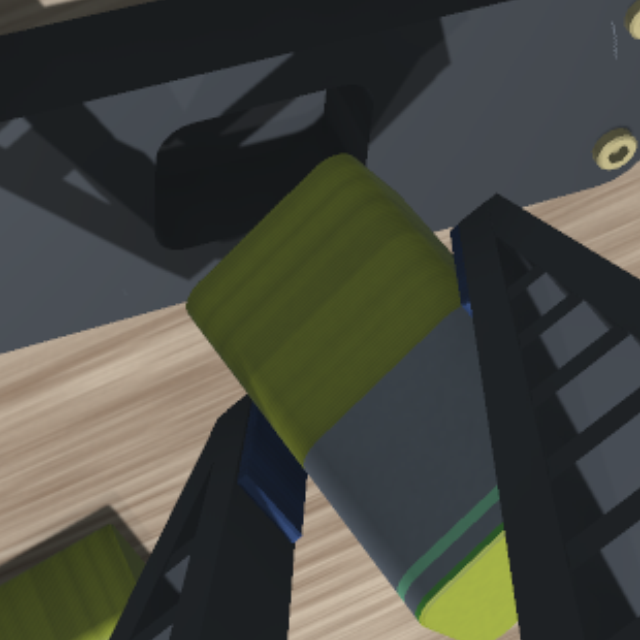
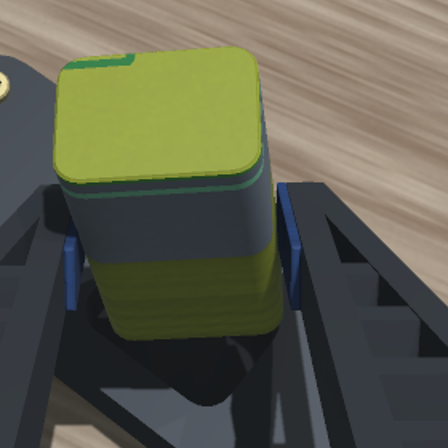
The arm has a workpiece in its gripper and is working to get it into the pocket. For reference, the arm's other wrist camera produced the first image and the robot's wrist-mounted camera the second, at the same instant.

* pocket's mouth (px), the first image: x=264, y=168
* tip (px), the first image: x=294, y=252
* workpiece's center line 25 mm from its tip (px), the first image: x=463, y=457
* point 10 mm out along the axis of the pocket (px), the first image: x=310, y=246
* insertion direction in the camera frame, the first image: [-0.41, -0.67, 0.62]
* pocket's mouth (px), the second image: x=181, y=315
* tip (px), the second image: x=196, y=280
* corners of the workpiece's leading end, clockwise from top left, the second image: x=113, y=230, x=279, y=221, x=284, y=334, x=110, y=342
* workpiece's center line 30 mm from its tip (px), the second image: x=162, y=140
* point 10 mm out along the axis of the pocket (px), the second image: x=181, y=284
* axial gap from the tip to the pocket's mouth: 9 mm
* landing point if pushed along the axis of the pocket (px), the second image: x=196, y=308
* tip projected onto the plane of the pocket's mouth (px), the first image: x=254, y=184
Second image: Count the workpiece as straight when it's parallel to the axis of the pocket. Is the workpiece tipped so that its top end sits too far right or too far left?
left
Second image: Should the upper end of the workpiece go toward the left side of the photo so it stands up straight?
No
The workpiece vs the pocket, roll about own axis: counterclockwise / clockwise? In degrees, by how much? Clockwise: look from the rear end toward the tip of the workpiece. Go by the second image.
counterclockwise, 38 degrees
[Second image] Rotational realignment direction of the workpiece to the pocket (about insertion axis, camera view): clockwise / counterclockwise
clockwise
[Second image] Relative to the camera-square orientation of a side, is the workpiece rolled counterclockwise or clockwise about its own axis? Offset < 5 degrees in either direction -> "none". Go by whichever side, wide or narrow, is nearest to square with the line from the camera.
clockwise
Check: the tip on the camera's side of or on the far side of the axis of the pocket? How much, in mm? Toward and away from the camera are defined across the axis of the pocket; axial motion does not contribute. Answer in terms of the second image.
far side, 1 mm
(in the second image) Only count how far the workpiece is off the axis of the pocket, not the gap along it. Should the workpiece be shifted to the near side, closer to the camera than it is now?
Yes
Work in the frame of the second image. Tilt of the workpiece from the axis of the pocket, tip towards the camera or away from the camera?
towards
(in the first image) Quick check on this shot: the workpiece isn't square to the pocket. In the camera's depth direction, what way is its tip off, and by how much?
Toward the camera, 3°
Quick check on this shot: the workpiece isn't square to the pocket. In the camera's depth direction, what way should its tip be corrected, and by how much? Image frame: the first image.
Away from the camera, 3°
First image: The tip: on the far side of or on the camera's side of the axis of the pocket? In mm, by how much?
far side, 1 mm
